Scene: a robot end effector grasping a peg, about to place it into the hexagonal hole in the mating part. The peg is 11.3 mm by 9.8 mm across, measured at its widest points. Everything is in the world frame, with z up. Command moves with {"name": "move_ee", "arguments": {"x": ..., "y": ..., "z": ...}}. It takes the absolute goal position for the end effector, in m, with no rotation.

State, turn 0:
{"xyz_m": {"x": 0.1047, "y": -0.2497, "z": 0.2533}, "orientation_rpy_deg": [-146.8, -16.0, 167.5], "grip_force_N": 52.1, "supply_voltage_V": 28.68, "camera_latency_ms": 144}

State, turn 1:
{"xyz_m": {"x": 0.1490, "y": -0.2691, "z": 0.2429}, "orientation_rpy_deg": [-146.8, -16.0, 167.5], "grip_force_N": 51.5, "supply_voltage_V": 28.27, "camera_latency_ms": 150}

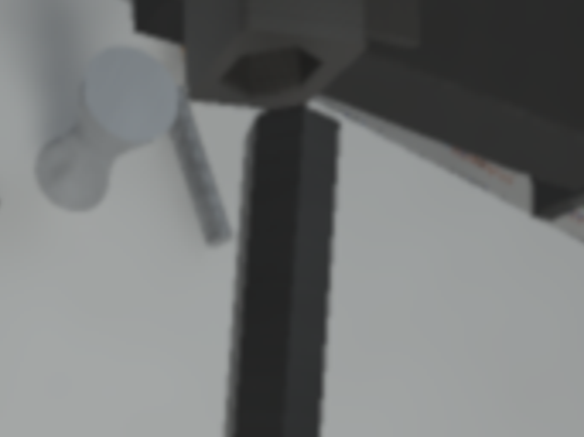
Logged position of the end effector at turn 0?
{"x": 0.1047, "y": -0.2497, "z": 0.2533}
